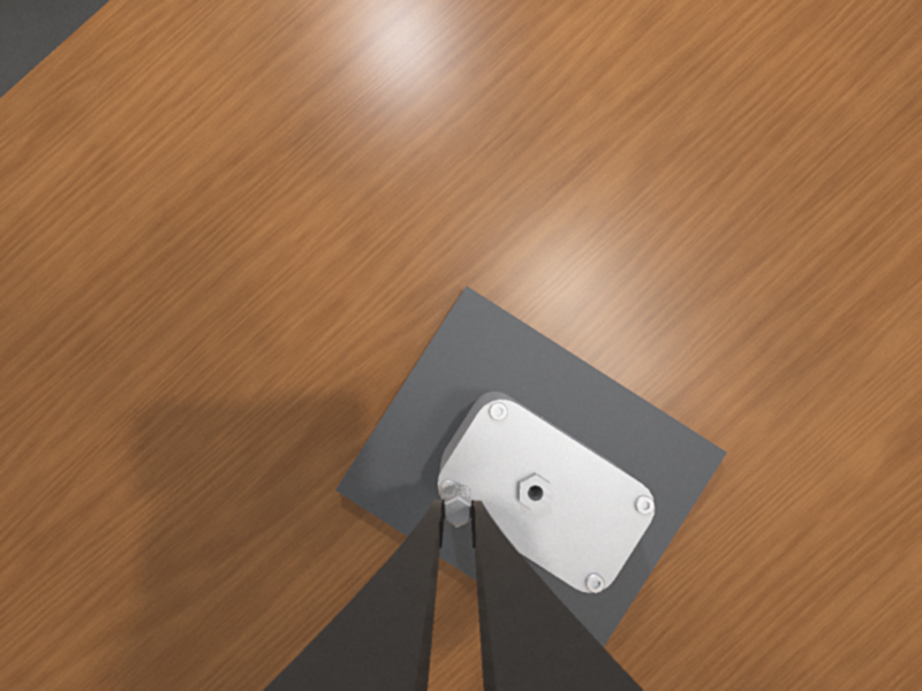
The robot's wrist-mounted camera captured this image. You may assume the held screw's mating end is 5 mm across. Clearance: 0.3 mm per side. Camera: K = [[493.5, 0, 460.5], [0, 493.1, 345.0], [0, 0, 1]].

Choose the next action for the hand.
Tilt the held screw's rear end 5° right, pivoting on its tip. Move the held screw 23 mm right and 9 mm to the far side. Then guide it straight in.
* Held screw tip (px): (463, 491)
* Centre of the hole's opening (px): (535, 493)
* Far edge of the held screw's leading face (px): (465, 498)
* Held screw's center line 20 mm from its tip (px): (457, 510)
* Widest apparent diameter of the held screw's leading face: 15 px
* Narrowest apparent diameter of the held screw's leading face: 14 px
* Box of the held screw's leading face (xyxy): [456, 484, 470, 498]
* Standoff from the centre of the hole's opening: 6 mm
